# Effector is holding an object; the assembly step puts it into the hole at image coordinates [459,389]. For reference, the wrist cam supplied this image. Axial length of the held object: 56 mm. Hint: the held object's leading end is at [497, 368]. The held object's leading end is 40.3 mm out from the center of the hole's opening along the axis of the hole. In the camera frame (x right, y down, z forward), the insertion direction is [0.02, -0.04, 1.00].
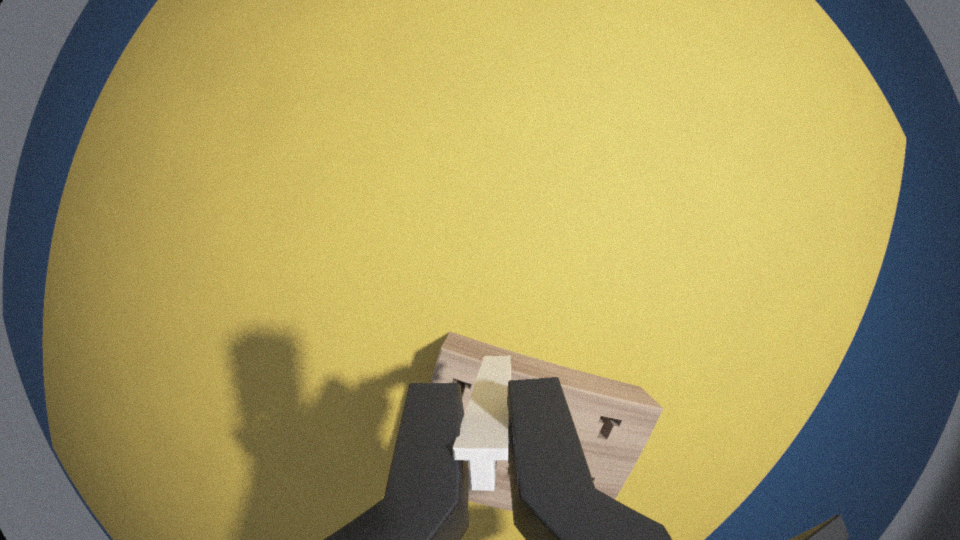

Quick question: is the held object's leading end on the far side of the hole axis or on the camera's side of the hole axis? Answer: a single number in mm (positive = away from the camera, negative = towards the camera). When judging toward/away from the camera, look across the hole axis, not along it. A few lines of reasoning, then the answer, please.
Tip at [497, 368], hole at [459, 389]
Gap along the axis ≈ 40.3 mm
Pushed straight in, it lands at [497, 336]
Its miss has a component of 59.0 px towards the camera
Scale that way ≈ 2.23 px/mm
Offset = 59.0 / 2.23 = 26.5 mm
Final answer: -26.5

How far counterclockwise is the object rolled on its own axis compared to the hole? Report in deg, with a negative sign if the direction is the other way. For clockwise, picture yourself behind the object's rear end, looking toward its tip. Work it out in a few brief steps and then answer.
Across its tip, its midline runs from [484, 368] to [510, 367]
Matched to the hole, that would run from [485, 364] to [510, 372]
So it's rolled about 20° counterclockwise
Final answer: 20

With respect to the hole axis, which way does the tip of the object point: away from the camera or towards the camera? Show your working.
If it were straight, the object would be seen about 19° from end-on
It's seen about 17° from end-on
Its rear end leans 19 - 17 = 2° towards the camera, so its tip points away from the camera
Final answer: away
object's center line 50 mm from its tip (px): [484, 452]
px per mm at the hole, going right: 2.3
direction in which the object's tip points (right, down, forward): [0.07, 0.01, 1.00]
